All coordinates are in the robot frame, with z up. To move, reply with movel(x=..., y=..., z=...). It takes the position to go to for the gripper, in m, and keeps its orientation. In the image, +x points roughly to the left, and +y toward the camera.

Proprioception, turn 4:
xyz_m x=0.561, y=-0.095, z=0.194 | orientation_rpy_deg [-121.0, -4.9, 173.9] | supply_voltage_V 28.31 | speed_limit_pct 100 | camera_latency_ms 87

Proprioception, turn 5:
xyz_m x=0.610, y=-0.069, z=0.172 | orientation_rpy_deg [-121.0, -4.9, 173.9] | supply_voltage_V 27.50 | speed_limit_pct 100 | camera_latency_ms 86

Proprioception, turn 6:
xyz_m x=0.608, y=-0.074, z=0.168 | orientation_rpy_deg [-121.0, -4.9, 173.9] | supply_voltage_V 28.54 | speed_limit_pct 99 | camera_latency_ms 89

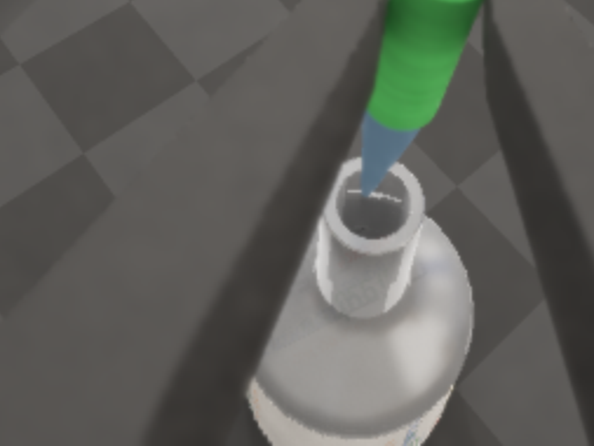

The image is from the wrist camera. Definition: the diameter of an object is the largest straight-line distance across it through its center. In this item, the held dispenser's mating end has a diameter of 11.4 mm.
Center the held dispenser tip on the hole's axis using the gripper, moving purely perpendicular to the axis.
movel(x=0.606, y=-0.077, z=0.168)
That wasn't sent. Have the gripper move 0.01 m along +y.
movel(x=0.608, y=-0.064, z=0.168)
